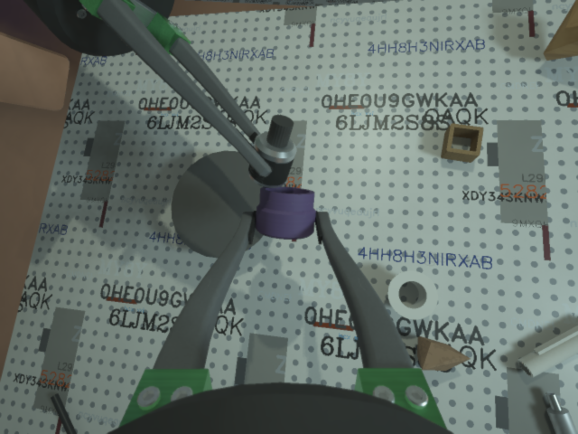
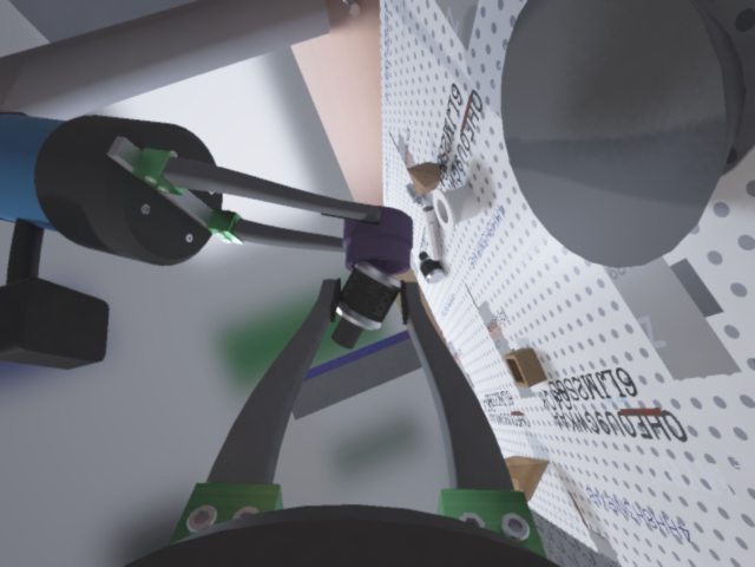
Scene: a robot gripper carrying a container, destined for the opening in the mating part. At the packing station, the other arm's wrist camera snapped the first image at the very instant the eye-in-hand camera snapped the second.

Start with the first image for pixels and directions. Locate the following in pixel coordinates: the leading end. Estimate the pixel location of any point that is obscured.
(266, 177)
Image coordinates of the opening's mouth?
(287, 190)
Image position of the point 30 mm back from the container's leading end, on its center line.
(279, 131)
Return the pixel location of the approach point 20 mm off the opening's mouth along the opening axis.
(290, 153)
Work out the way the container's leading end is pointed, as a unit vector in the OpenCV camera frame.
[-0.27, 0.67, 0.69]
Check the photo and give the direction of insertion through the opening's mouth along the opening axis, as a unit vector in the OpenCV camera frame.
[-0.07, 0.97, 0.22]
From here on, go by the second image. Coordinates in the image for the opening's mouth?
(377, 267)
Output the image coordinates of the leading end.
(381, 271)
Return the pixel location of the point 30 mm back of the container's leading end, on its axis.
(348, 331)
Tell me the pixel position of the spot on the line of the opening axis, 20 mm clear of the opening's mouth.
(376, 309)
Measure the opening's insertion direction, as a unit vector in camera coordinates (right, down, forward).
[0.02, -0.96, 0.27]
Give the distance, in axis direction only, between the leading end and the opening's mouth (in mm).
6 mm
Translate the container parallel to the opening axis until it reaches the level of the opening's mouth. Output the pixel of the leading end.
(381, 258)
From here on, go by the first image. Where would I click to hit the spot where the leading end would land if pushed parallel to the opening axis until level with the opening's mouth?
(266, 187)
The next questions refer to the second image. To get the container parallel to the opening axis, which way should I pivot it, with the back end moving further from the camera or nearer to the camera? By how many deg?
Nearer, 21 deg
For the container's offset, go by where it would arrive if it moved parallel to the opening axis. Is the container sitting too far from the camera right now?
No
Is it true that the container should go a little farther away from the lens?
Yes
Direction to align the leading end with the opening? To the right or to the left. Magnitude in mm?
Left, 2 mm
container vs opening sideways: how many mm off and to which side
2 mm, right
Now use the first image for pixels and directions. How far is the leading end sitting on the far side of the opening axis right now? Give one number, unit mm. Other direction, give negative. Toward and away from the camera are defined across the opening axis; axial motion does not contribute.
5
